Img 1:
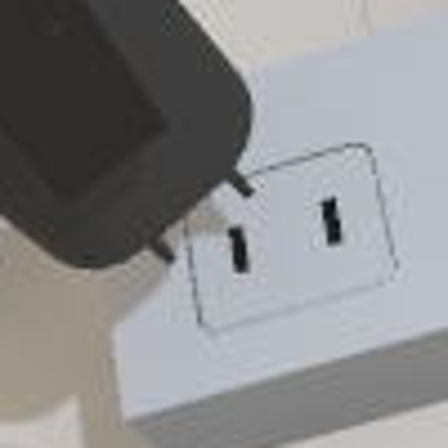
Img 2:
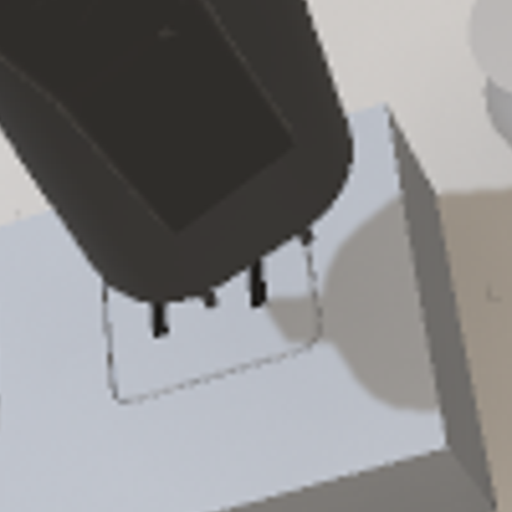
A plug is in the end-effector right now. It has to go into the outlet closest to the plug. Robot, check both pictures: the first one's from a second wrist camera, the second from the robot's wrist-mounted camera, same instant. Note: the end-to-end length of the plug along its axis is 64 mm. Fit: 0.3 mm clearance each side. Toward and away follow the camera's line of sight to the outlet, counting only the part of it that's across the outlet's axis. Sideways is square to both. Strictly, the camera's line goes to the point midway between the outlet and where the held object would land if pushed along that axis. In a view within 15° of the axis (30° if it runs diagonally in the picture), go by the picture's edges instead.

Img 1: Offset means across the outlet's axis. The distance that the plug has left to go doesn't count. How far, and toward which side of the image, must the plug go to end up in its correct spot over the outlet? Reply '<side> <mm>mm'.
right 7mm

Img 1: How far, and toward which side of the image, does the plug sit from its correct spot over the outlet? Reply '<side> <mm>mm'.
left 7mm

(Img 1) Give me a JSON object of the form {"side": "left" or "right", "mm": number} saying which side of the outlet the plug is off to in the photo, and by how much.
{"side": "left", "mm": 7}

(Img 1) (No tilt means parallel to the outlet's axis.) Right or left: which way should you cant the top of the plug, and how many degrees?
Right, 6.2 degrees

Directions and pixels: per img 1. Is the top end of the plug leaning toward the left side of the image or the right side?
Left side

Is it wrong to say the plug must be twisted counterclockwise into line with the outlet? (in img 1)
Yes

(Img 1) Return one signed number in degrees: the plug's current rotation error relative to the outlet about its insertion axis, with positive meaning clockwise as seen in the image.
-23.4
